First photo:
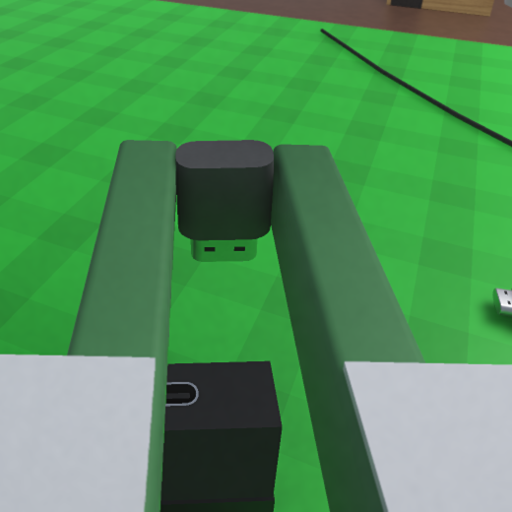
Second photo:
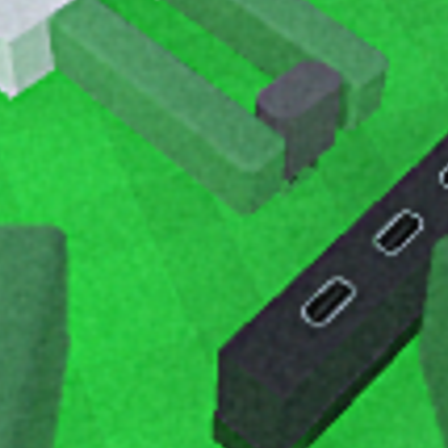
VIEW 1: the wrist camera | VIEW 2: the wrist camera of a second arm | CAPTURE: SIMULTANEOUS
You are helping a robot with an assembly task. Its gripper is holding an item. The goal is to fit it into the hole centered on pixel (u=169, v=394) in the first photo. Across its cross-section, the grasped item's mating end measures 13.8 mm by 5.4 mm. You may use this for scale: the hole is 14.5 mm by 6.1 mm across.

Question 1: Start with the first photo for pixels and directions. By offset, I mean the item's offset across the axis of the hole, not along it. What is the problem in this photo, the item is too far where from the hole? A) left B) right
B
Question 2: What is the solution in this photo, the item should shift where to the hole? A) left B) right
A
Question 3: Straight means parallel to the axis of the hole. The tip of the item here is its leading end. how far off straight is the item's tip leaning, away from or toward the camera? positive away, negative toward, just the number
+2.3°
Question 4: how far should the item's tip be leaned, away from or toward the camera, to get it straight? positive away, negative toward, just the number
-2.3°
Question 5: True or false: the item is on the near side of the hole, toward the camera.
True
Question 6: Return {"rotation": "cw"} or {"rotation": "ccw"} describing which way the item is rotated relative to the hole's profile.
{"rotation": "cw"}
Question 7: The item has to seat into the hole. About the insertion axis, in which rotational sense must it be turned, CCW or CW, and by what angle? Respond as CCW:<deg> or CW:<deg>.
CCW:2.0
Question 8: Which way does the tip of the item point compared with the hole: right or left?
Right
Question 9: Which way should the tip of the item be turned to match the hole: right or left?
Left
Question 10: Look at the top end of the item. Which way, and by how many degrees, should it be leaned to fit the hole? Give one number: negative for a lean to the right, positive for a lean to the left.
-1.6°
